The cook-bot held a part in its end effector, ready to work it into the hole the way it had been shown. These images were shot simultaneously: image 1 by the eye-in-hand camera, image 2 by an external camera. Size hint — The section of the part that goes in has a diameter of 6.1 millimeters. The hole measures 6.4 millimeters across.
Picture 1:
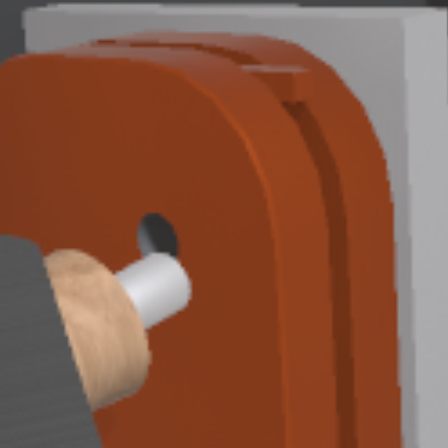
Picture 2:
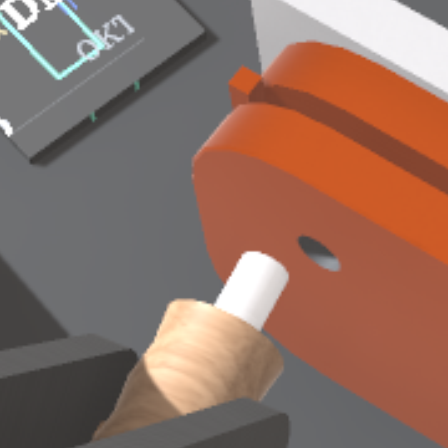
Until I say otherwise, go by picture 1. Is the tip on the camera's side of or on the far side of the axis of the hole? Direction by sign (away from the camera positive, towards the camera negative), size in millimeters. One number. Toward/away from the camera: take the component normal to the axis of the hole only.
-10.7
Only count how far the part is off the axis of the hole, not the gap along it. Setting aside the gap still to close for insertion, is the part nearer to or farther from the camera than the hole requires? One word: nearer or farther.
nearer
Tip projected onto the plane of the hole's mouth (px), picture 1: x=235, y=257
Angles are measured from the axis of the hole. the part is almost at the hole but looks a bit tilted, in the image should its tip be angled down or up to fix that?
its tip should be angled down.
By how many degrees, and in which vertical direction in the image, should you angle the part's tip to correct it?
8° down
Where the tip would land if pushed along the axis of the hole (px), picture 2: x=312, y=207
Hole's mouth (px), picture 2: x=318, y=253
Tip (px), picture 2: x=266, y=266
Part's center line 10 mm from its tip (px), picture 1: x=95, y=321
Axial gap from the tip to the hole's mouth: 9.5 mm
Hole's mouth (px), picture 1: x=157, y=241
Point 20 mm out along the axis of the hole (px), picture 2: x=222, y=375
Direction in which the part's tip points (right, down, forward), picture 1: [0.76, -0.38, 0.53]
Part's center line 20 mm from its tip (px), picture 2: x=188, y=404
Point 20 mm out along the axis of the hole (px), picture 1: x=13, y=287
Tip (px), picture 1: x=168, y=280
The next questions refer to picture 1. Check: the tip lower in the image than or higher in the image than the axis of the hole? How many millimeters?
Lower, 4.2 mm
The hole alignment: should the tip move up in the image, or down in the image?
Up
